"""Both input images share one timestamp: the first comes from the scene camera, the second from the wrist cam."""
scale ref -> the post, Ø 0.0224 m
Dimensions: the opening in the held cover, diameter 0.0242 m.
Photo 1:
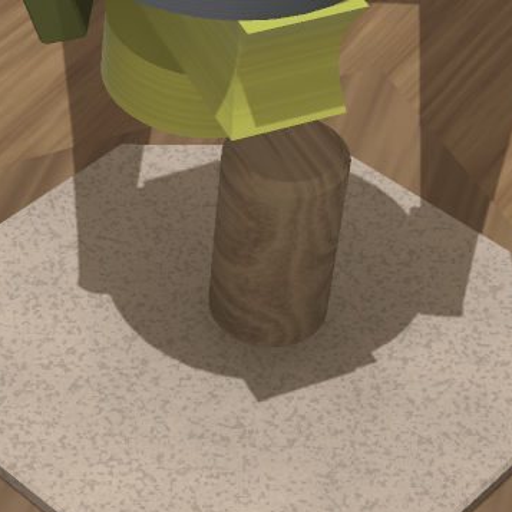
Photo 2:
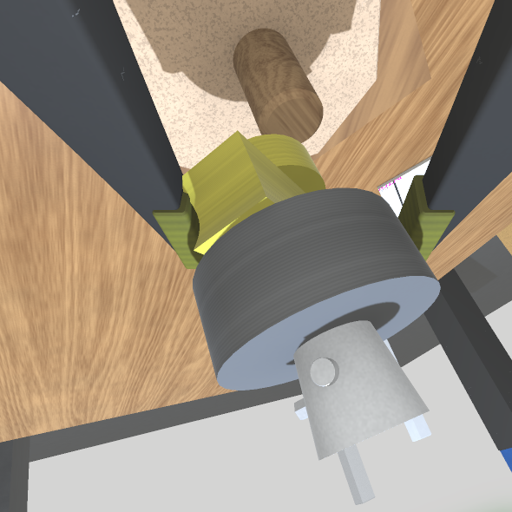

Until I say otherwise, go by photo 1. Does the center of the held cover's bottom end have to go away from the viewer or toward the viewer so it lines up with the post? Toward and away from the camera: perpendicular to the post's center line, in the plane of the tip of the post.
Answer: away

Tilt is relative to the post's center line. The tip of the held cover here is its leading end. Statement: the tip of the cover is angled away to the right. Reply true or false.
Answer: false

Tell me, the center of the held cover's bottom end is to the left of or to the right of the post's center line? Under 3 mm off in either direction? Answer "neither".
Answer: left

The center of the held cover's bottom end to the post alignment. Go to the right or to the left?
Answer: right
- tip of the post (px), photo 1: x=287, y=146
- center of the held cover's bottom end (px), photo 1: x=199, y=73
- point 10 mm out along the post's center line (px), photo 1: x=293, y=100
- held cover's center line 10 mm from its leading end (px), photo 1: x=205, y=24
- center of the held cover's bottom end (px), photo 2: x=261, y=177
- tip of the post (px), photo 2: x=293, y=124
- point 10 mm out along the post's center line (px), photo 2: x=303, y=144
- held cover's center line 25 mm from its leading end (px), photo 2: x=289, y=241
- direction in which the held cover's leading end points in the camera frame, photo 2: [-0.36, -0.81, 0.46]
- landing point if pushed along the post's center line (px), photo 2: x=247, y=142
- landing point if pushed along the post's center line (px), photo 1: x=193, y=149

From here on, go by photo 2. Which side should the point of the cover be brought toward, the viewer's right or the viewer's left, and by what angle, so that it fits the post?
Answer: The viewer's right, 2°
